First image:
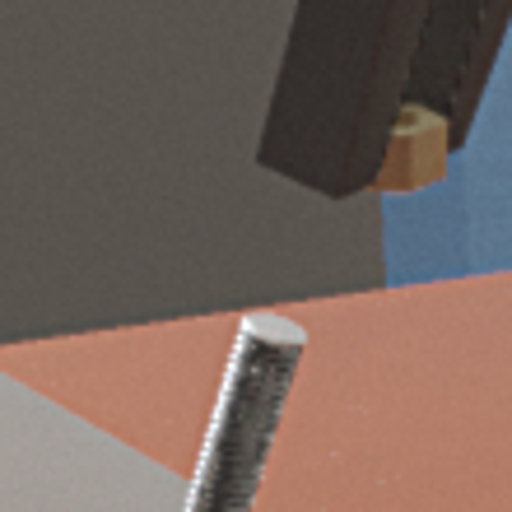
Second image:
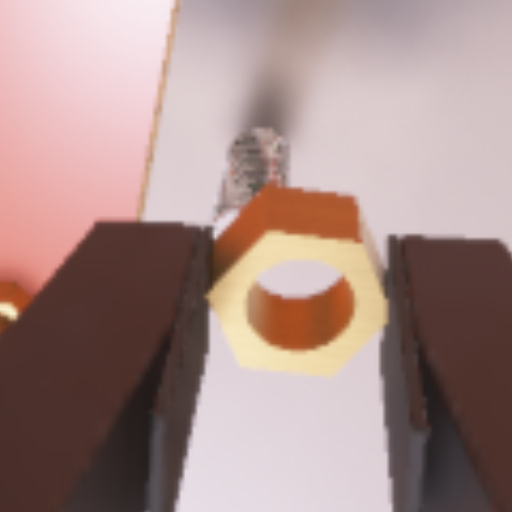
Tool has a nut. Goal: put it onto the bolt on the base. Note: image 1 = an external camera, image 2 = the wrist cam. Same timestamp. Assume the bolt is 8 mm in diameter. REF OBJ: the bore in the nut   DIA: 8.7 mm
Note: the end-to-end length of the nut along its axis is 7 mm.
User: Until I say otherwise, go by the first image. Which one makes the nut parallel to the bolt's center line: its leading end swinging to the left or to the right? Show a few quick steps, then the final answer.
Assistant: Leading end at (380,176)
10 mm back along its center line: (383,90)
If it were straight, that would be at (406,95)
The difference has a component of 23.6 px to the left
At about 8.91 px/mm, that's 23.6 / 8.91 = 2.6 mm
Its tail end leans asin(2.6 / 10) = 15° that way, so its leading end points to the right
So: left
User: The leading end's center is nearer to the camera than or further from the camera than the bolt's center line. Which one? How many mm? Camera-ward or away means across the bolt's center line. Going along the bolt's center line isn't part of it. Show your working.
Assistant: The first image: leading end at (380,176), bolt at (275,327)
The second image: leading end at (297,253), bolt at (243,244)
Let g be the gap along the axis, d the offset away from the first image's camera, and s the offset to the right in the first image
s ≈ 6.1 mm
In the first image it looks 19.9 mm out along the axis: 0.93 g + 0.37 d = 19.9
In the second image it looks 4.5 mm across the axis (right is positive): -0.88 d - 0.47 s = 4.5
Solving: g = 24.7 mm, d = -8.4 mm
So: 8.4 mm nearer
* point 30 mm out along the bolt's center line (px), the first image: (350,96)
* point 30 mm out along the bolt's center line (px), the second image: (220,379)
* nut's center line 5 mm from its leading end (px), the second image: (299,291)
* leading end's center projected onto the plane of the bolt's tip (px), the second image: (302,164)
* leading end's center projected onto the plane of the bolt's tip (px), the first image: (317,369)
